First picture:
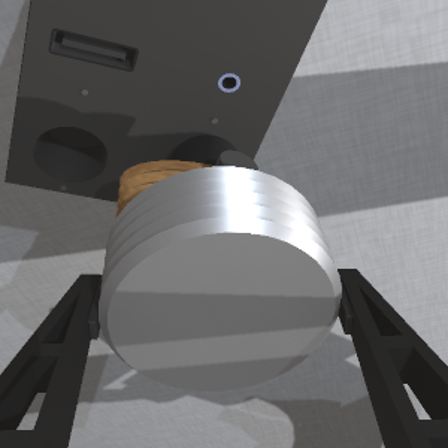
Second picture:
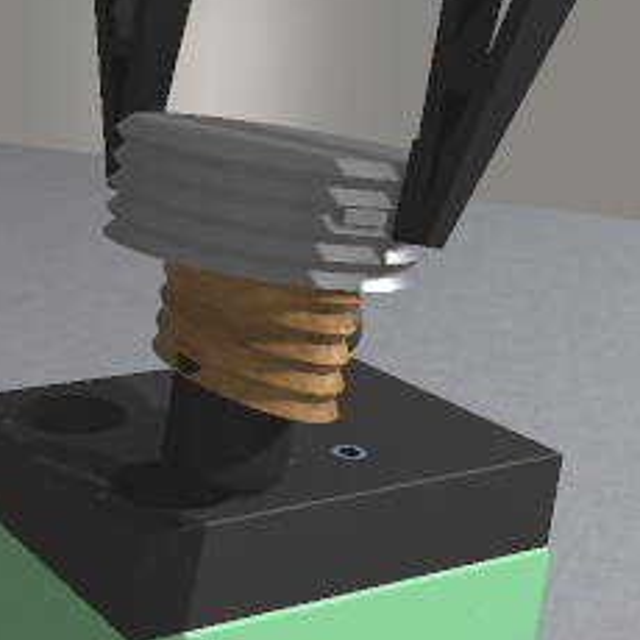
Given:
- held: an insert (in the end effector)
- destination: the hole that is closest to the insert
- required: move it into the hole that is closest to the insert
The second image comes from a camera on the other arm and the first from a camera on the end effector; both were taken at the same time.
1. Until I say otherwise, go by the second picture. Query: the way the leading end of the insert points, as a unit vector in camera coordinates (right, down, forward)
[-0.14, 0.93, 0.34]
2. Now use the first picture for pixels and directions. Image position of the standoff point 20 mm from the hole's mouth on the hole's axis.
[192, 223]
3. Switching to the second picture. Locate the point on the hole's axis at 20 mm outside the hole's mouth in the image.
[178, 383]
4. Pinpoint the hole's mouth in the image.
[172, 484]
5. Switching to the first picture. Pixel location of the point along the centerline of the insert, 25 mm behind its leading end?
[210, 213]
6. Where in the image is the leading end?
[204, 163]
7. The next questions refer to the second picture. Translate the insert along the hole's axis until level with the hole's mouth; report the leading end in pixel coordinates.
[222, 479]
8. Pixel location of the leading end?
[222, 468]
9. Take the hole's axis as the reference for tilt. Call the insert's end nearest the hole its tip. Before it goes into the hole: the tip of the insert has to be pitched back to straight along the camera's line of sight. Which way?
Away from the lens
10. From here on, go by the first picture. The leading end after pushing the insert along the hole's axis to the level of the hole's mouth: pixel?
[204, 159]
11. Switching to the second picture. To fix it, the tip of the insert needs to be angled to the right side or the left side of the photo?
It needs to be angled to the right side.
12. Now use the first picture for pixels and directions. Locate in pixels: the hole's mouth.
[191, 179]
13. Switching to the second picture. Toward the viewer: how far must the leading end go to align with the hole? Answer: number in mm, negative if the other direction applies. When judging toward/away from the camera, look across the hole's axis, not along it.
+4.1
